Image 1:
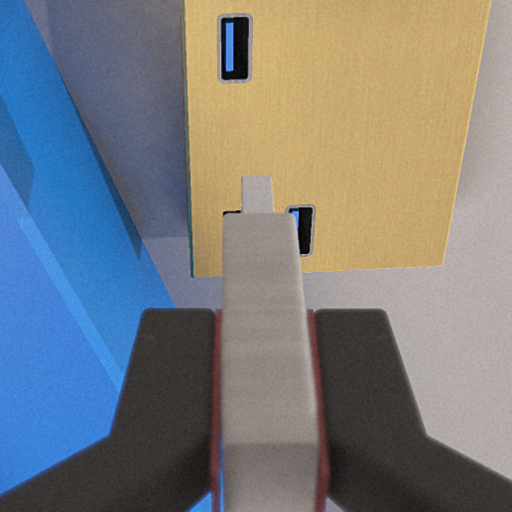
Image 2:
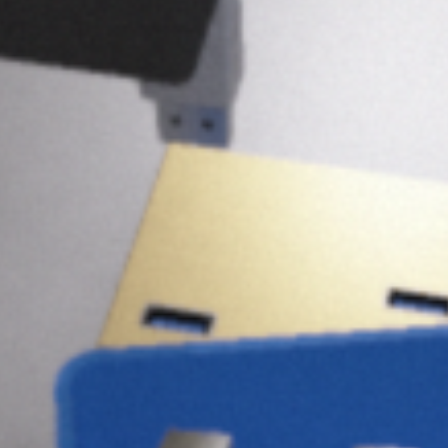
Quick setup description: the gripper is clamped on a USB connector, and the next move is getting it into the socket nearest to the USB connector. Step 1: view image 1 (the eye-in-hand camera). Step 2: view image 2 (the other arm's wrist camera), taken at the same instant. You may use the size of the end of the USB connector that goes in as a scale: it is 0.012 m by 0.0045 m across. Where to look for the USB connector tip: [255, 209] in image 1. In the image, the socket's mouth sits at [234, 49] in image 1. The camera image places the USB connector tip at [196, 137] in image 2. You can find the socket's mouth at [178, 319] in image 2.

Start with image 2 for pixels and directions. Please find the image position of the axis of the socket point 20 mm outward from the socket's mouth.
[176, 242]
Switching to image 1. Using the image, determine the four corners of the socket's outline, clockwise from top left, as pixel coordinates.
[220, 17], [249, 16], [248, 79], [221, 80]
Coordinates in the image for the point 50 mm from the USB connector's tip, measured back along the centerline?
[268, 465]
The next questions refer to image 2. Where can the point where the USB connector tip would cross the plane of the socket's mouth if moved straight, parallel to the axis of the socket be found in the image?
[197, 324]
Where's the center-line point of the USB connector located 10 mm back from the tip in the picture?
[193, 93]
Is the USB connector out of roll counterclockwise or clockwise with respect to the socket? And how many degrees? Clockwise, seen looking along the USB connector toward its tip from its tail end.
0°
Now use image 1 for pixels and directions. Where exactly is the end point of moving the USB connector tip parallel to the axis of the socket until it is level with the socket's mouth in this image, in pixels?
[232, 67]
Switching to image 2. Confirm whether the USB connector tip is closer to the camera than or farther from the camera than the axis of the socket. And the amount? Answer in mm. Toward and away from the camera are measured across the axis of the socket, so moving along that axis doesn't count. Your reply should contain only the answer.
closer, 1.3 mm
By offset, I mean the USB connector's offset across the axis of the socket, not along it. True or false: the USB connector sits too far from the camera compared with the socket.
False
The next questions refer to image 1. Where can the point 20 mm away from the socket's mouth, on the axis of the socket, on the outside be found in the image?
[244, 102]
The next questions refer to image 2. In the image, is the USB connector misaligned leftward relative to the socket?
No
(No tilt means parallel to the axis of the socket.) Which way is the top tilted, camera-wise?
Toward the camera.
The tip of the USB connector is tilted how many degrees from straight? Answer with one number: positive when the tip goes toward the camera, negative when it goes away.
-3°
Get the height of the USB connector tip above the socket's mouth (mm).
45.7 mm
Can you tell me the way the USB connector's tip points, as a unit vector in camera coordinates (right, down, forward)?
[0.01, 0.65, 0.76]
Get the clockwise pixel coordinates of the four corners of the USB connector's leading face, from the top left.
[164, 123], [235, 132], [229, 151], [158, 142]
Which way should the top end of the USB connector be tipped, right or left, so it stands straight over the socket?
It should be tipped right.
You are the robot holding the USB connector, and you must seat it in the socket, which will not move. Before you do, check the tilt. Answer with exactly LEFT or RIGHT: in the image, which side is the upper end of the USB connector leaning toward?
LEFT
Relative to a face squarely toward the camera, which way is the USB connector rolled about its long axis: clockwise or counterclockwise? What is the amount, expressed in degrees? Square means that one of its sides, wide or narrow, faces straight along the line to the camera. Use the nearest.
clockwise, 16°
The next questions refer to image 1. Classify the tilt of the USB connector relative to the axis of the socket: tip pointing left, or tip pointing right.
right
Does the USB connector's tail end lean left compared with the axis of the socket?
yes
